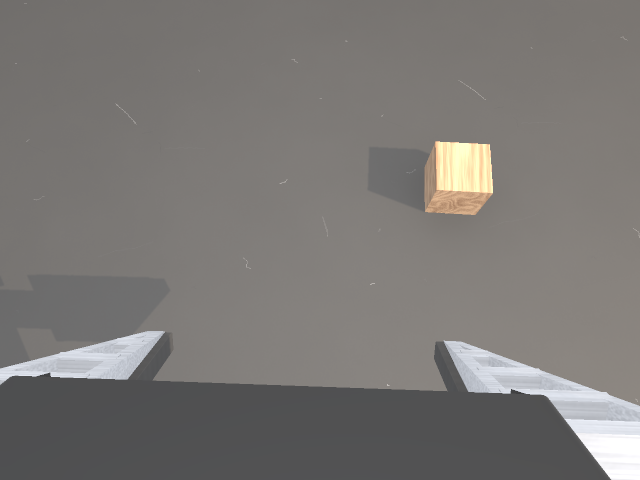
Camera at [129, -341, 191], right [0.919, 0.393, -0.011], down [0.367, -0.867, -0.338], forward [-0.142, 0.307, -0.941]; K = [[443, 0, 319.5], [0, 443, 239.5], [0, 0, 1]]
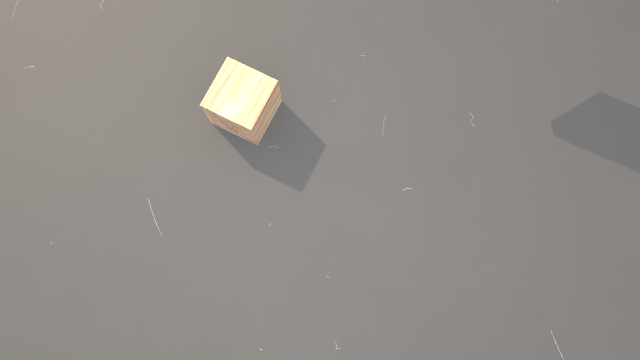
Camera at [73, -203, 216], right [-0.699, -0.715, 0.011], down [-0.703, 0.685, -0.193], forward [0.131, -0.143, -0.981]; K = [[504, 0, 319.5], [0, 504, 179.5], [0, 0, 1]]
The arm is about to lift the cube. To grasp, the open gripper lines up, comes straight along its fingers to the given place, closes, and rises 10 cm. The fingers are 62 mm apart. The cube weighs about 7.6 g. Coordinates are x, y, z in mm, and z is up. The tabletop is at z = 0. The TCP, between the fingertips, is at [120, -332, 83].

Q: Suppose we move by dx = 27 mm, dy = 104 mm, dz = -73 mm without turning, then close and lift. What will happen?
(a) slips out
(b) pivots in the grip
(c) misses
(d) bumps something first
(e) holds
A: e

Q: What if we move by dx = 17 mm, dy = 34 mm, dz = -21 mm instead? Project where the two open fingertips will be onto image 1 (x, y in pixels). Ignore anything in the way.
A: [301, 265] and [508, 271]

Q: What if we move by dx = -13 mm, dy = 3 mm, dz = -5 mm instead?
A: [141, 311] and [383, 319]
